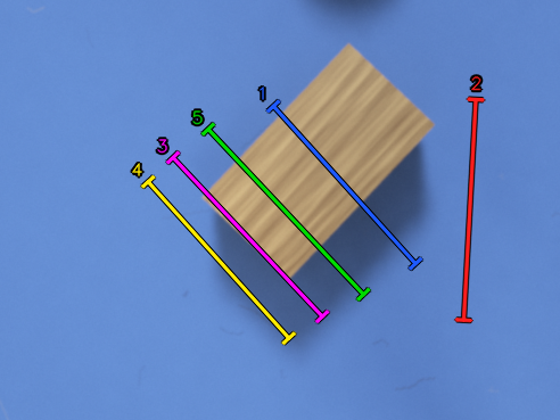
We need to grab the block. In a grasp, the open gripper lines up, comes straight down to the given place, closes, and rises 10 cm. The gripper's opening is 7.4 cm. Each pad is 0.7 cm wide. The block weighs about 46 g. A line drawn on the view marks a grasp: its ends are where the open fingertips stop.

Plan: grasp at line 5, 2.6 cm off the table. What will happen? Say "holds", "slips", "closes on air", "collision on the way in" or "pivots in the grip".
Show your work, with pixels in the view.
Open fingertips: [208, 129] and [363, 294]
Way in: clear.
The fingers overlap it by 0.3 cm from their tips.
Width at the pads: 3.8 cm
Once gripped, the pads press on it about 5° from head-on.
Weight: about 46 g
Center of mass: [317, 166], 1.9 cm horizontally from the middle of where it's gripped
The pads can hold that.
Answer: holds
